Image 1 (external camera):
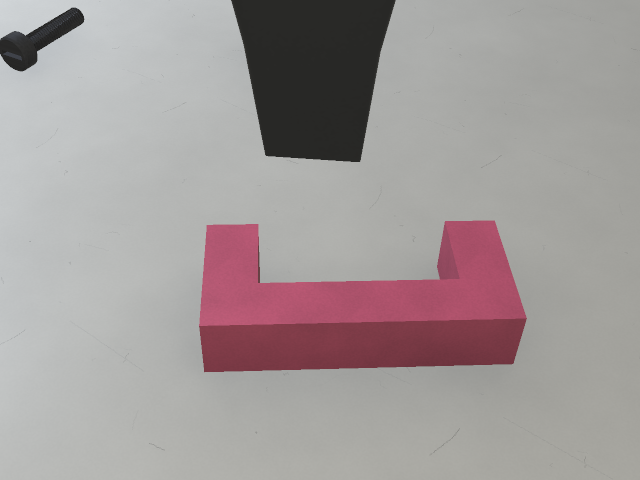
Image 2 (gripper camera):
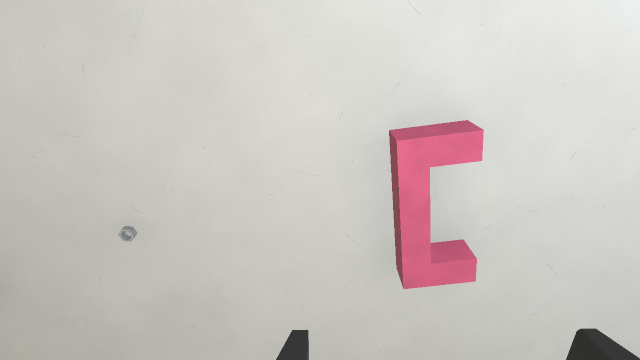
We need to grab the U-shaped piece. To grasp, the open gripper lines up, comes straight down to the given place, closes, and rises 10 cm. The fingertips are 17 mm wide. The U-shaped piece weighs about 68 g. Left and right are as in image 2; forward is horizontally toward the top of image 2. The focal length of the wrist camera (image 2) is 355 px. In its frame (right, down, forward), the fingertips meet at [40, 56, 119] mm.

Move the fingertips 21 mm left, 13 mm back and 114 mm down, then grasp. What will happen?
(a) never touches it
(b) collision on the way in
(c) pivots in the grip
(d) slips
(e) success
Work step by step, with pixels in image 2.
Open fingertips: [279, 216] and [415, 215]
Their height above the table: 18 mm
Way in: a finger hits the U-shaped piece at [422, 229].
Answer: b

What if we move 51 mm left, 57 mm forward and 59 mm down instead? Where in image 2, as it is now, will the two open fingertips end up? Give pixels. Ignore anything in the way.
[189, 133] and [397, 133]

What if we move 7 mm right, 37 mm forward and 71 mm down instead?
[325, 168] and [508, 168]

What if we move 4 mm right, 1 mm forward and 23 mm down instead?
[320, 295] and [542, 294]
